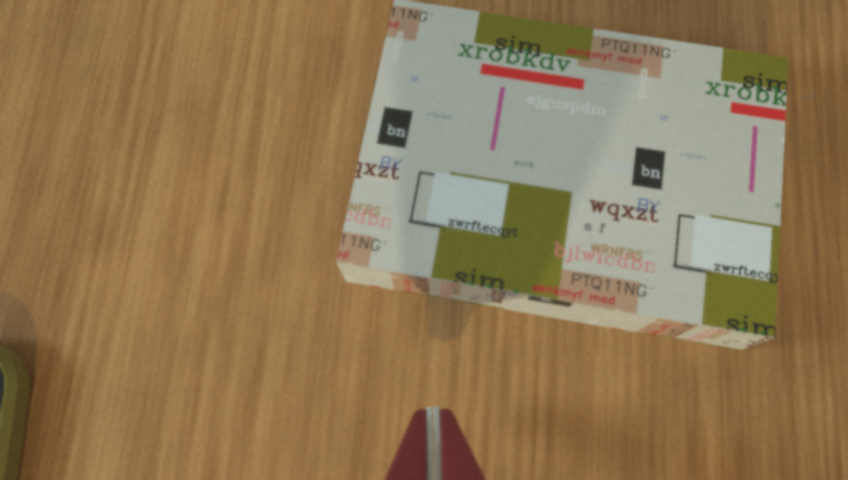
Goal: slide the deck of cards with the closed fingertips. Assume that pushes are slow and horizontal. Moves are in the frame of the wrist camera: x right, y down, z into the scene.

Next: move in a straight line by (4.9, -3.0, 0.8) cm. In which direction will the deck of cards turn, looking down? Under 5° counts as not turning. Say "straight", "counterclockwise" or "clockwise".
counterclockwise

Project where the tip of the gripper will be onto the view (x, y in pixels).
(664, 268)

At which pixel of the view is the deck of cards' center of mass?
(563, 171)

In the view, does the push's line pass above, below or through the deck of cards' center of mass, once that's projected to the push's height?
Below it

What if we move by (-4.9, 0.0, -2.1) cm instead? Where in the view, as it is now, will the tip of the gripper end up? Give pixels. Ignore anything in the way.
(147, 452)

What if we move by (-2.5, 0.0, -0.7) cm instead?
(303, 428)

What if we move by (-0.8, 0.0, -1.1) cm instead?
(393, 434)

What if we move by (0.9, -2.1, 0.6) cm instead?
(474, 312)
